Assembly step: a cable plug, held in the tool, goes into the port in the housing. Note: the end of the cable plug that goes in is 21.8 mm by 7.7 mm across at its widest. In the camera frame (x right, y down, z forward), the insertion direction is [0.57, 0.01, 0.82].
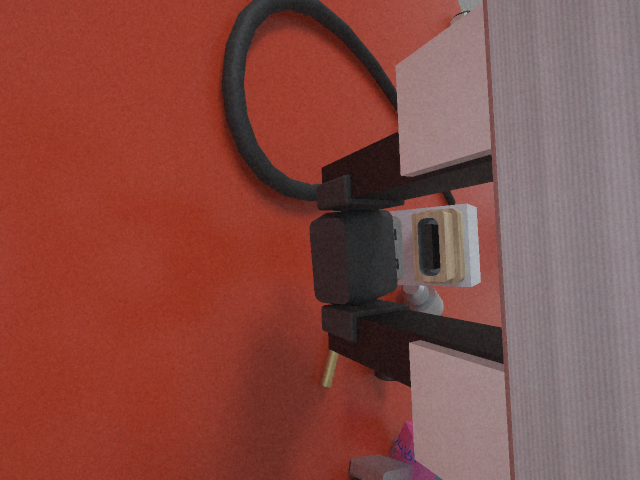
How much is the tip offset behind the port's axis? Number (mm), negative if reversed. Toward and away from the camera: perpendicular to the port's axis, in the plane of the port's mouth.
6
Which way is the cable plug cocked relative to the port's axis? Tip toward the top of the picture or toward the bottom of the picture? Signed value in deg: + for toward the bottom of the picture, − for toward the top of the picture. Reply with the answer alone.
-4
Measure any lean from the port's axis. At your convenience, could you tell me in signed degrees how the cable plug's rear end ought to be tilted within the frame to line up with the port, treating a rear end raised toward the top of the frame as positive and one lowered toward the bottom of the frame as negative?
+4°
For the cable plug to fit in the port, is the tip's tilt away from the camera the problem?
No
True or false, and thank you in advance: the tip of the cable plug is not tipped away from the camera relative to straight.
True
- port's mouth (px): (428, 246)
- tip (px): (392, 248)
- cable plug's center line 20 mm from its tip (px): (362, 254)
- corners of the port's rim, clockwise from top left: (416, 218), (437, 217), (440, 276), (419, 275)
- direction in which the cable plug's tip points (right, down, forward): [0.61, -0.07, 0.79]
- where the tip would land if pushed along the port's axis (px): (413, 247)
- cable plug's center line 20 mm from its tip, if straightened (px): (365, 249)
